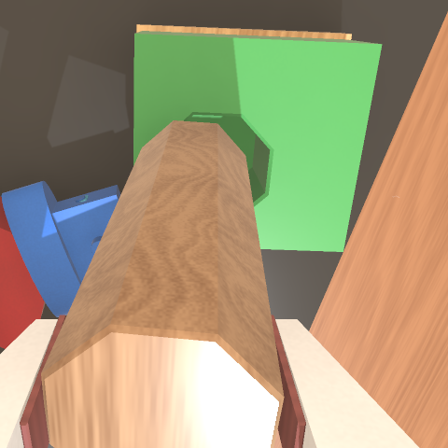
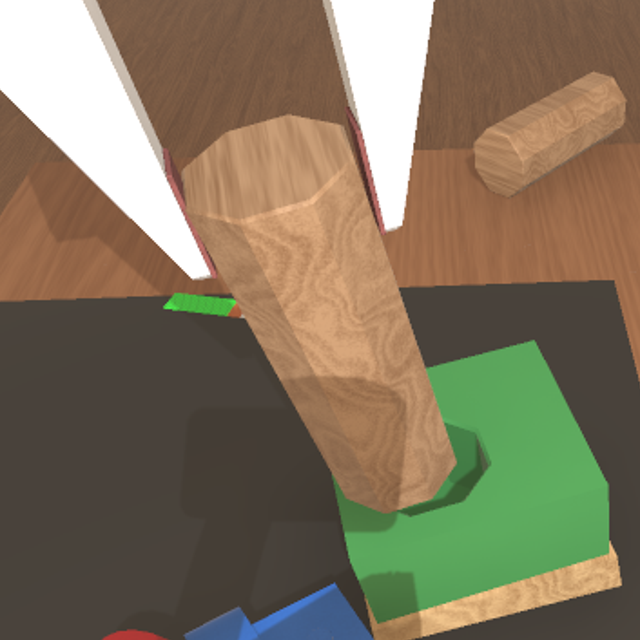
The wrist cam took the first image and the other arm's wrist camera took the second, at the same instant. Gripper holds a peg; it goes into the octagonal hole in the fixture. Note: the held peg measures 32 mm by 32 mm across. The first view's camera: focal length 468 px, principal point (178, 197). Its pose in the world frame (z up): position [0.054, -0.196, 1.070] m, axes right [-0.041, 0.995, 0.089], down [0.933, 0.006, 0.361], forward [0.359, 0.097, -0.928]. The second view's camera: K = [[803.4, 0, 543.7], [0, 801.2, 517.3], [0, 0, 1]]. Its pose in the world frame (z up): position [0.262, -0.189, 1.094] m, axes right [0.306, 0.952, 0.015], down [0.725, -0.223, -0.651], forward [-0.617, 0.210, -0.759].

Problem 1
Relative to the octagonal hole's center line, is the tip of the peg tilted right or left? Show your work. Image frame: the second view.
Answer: Tip at (397, 464)
50 mm back along its center line: (340, 334)
If it were straight, that would be at (353, 320)
The difference has a component of 16.1 px left
At about 4.35 px/mm, that's 16.1 / 4.35 = 3.7 mm
Its back end leans asin(3.7 / 50) = 4° that way, so its tip points right
Final answer: Right
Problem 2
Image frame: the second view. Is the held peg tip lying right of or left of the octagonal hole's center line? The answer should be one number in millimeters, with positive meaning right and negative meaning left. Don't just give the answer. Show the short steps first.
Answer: Tip at (397, 464), octagonal hole at (422, 462)
Gap along the axis ≈ 1.8 mm
Pushed straight in, it lands at (399, 468)
Its miss has a component of 24.5 px left
Scale that way ≈ 3.54 px/mm
Offset = 24.5 / 3.54 = 6.9 mm
Final answer: -6.9
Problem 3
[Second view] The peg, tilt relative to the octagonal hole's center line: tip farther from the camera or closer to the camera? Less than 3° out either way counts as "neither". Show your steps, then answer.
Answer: Tip at (397, 464)
50 mm back along its center line: (340, 334)
If it were straight, that would be at (353, 320)
The difference has a component of 9.4 px closer to the camera
At about 2.56 px/mm, that's 9.4 / 2.56 = 3.7 mm
Its back end leans asin(3.7 / 50) = 4° that way, so its tip points farther from the camera
Final answer: Farther
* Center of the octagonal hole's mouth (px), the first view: (213, 170)
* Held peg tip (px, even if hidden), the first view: (192, 170)
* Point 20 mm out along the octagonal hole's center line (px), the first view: (218, 192)
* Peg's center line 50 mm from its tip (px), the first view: (181, 255)
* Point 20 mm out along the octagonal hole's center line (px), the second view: (409, 411)
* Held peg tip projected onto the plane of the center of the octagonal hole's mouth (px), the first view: (192, 169)
